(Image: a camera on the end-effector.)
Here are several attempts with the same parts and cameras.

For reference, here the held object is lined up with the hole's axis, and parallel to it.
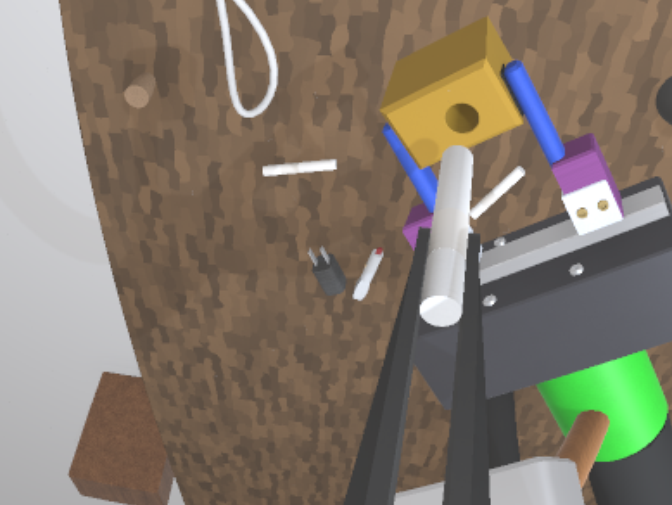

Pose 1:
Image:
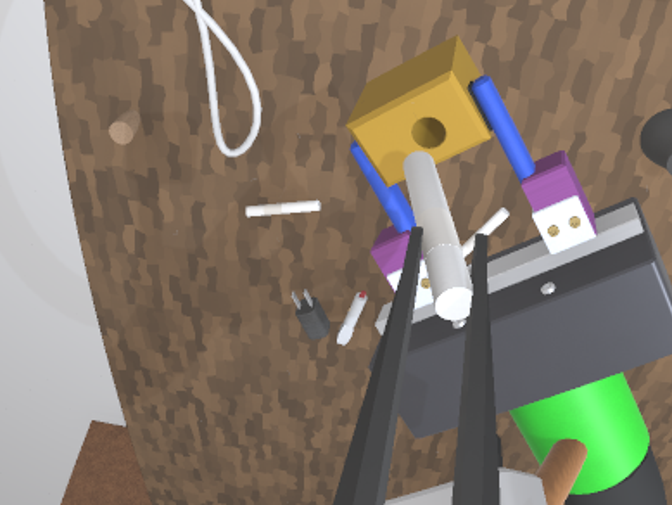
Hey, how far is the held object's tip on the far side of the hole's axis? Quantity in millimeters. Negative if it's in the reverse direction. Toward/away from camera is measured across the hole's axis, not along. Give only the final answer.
+1.4
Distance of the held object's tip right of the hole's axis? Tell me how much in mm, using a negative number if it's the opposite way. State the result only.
-1.1
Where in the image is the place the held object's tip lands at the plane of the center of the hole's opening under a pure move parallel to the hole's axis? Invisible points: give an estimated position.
(424, 136)
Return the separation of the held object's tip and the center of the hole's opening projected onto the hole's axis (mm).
20.1

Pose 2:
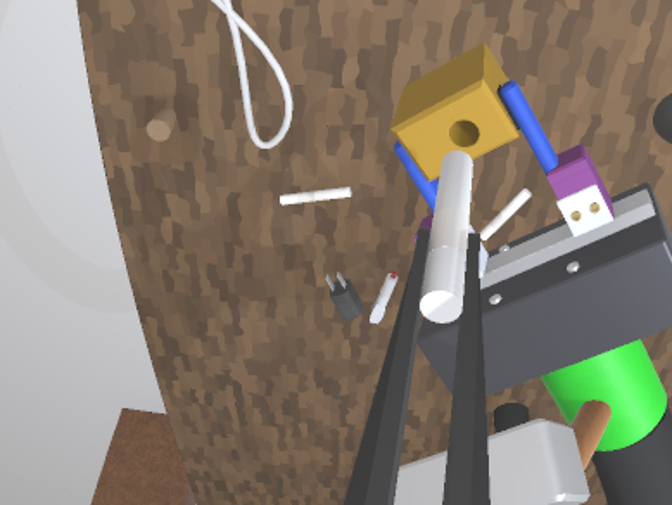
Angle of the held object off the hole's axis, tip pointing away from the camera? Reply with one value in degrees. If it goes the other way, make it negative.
0
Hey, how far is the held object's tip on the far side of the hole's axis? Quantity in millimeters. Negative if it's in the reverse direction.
-13.0
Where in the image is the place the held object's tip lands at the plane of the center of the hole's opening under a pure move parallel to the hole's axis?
(464, 101)
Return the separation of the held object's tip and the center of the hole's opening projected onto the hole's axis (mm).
46.9

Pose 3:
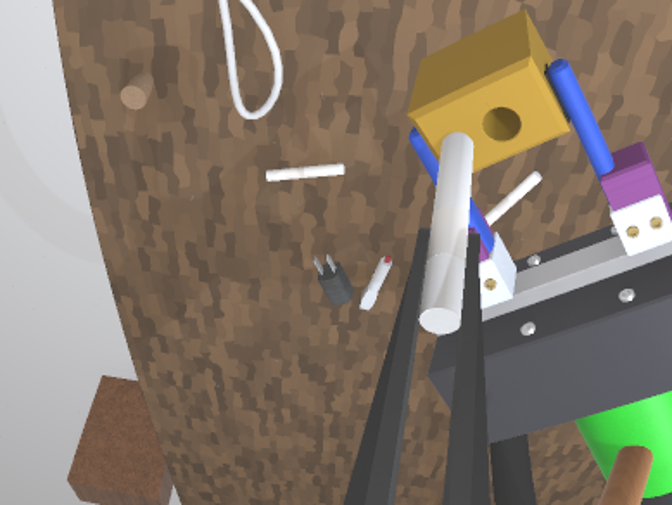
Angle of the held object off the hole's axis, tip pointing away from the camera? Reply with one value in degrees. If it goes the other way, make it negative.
-7
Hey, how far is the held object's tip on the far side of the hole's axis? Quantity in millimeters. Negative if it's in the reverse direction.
+6.8
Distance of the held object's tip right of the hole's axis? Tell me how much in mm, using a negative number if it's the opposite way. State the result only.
-12.3
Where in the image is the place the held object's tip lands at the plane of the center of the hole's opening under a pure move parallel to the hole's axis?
(458, 142)
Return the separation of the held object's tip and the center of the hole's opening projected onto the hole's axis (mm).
0.7

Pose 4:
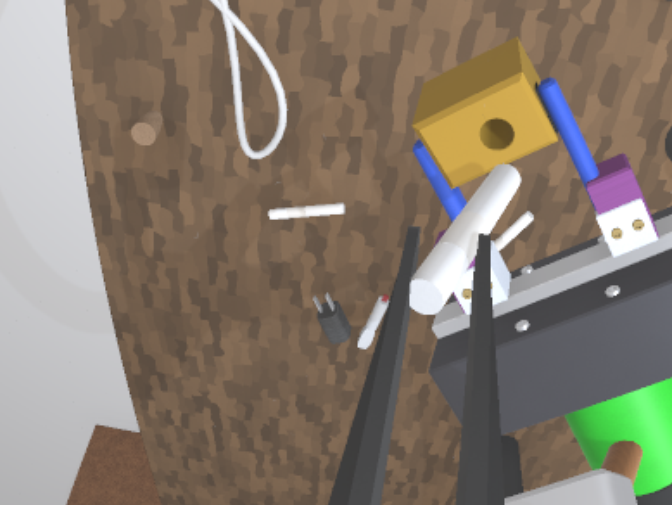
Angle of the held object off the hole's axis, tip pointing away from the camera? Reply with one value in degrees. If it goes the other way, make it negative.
+3
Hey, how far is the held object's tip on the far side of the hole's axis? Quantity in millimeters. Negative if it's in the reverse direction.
+5.0
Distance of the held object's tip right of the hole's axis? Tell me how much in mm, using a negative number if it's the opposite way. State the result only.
+2.7
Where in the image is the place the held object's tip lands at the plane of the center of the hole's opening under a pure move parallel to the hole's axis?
(505, 148)
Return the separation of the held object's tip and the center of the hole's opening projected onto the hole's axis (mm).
20.5

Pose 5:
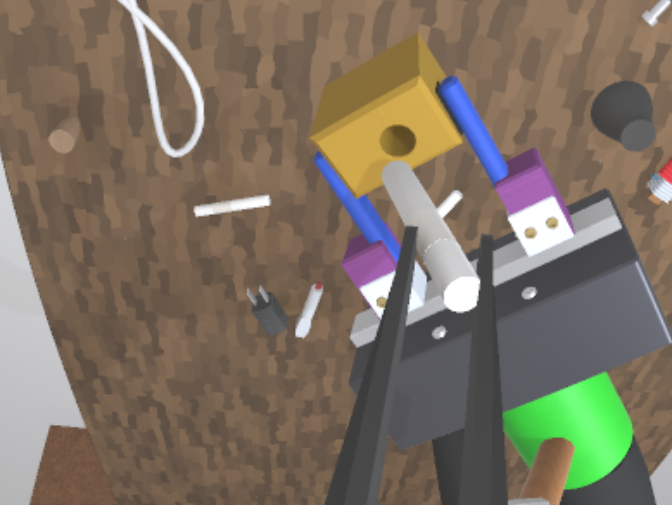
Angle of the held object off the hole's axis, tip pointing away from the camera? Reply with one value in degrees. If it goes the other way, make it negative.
+6
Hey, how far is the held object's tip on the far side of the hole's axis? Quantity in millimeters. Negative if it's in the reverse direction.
+5.7
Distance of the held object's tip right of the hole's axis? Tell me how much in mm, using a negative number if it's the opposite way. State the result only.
-0.1
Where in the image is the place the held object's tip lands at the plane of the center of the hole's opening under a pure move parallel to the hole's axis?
(396, 157)
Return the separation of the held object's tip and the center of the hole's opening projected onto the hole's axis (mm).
10.2

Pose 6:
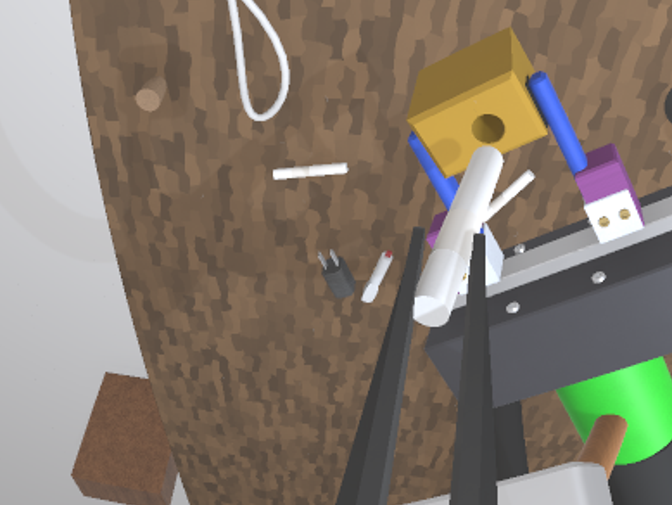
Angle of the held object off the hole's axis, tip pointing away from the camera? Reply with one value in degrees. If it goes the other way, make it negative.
-1
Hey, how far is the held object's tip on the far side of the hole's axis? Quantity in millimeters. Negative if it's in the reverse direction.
-5.1
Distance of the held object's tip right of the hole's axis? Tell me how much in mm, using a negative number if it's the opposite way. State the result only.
+0.4
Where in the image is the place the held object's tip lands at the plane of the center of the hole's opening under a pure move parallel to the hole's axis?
(489, 115)
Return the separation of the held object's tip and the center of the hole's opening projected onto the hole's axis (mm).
27.7

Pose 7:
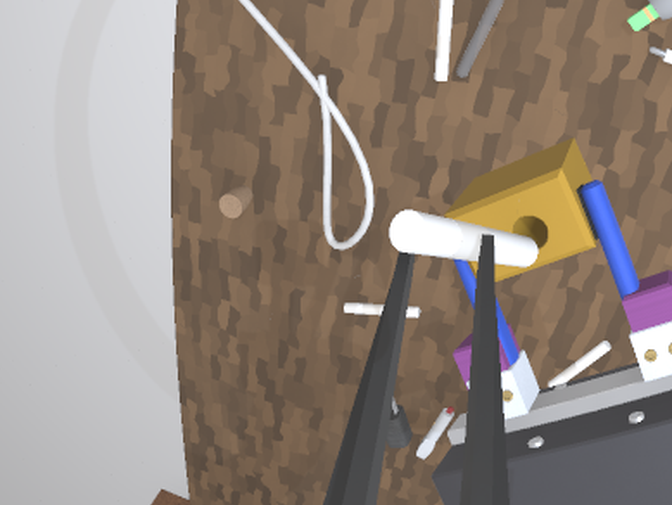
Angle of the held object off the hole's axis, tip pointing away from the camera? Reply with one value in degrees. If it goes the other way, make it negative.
+18
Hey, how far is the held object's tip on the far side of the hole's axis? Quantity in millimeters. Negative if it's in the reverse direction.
+5.3
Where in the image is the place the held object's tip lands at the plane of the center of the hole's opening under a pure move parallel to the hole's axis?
(526, 249)
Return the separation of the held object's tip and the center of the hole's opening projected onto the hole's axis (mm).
2.2
